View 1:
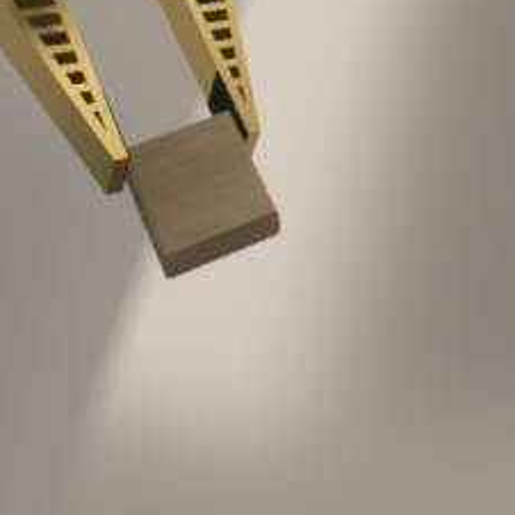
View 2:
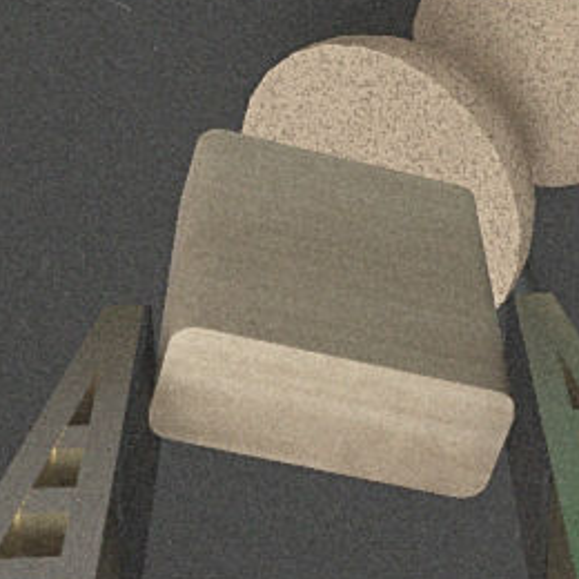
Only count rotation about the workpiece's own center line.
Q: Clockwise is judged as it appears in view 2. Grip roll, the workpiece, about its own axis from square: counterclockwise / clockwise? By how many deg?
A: clockwise, 17°
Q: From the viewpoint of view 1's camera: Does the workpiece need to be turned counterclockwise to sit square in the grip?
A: no
